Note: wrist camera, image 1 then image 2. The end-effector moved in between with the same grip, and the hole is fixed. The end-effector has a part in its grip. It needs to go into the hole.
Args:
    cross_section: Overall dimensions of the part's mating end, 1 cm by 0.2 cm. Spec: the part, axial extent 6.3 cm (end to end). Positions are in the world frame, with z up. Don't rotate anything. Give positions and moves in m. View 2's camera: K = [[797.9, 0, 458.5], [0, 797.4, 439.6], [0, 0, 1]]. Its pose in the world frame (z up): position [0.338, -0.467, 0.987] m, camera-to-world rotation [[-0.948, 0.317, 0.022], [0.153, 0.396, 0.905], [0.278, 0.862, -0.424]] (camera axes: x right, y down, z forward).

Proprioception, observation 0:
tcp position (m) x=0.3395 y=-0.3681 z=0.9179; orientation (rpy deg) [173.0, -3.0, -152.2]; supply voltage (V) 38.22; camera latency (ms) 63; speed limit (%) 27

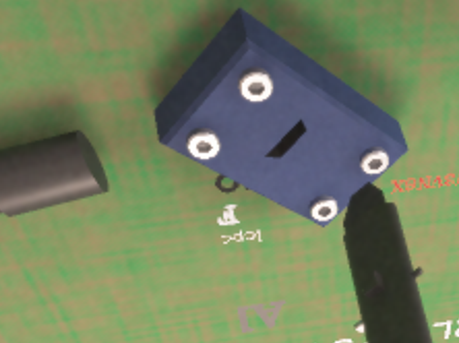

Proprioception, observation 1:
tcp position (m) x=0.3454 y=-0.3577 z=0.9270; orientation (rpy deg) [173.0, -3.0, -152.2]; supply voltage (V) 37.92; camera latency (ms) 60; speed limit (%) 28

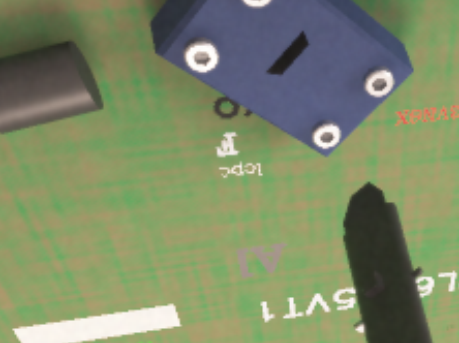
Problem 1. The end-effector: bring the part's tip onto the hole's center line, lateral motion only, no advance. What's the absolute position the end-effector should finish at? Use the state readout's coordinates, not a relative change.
x=0.3504 y=-0.3660 z=0.9270
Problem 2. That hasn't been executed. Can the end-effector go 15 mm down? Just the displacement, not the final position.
x=0.0000 y=0.0000 z=-0.0150
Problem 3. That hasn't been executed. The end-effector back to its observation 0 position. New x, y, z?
x=0.3395 y=-0.3681 z=0.9179
